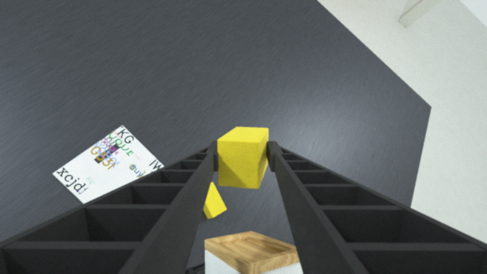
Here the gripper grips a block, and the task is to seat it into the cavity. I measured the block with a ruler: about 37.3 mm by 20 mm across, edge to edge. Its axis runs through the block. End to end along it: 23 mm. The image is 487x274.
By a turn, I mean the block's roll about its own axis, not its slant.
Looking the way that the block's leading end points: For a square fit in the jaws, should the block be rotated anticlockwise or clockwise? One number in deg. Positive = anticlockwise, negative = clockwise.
11.8
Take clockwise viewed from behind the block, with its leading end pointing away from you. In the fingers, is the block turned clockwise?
Yes
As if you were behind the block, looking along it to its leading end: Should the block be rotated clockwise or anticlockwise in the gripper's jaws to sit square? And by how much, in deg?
11.8° anticlockwise
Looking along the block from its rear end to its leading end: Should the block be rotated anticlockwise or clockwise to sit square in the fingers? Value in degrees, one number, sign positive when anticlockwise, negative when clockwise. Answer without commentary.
11.8
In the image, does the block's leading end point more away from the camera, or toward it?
Away
